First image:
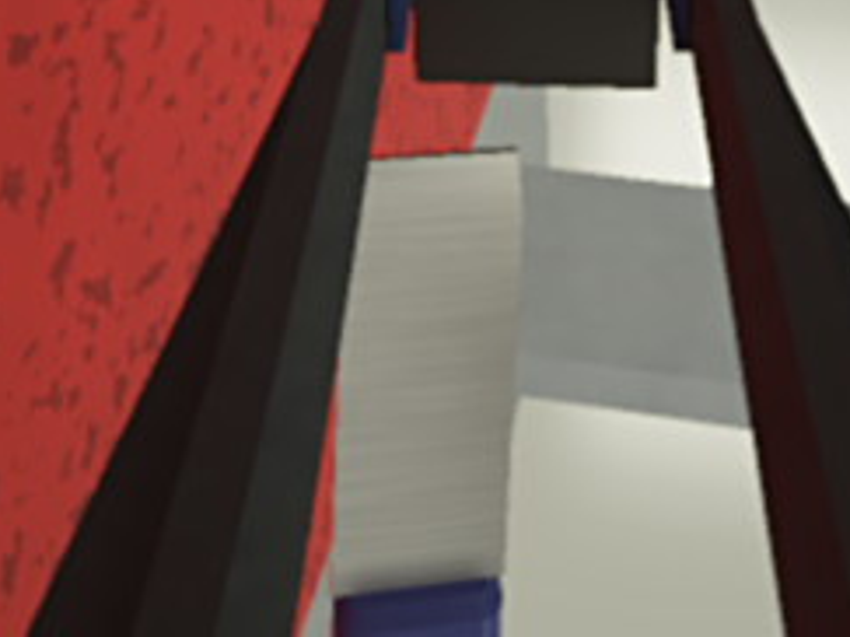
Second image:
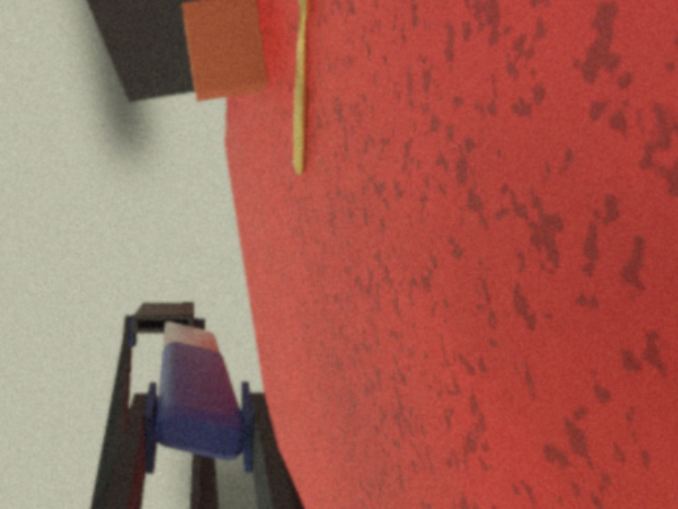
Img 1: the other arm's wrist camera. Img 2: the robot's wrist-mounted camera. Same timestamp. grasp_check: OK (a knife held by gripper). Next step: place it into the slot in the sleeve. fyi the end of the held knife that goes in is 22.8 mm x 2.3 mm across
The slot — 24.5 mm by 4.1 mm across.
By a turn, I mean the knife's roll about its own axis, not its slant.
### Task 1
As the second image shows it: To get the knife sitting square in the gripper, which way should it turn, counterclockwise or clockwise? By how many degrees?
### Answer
counterclockwise, 14.0°
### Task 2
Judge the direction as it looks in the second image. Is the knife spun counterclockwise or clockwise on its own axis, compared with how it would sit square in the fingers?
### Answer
clockwise
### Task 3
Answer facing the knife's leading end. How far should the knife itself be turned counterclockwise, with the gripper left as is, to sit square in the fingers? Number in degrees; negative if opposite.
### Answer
-14.0
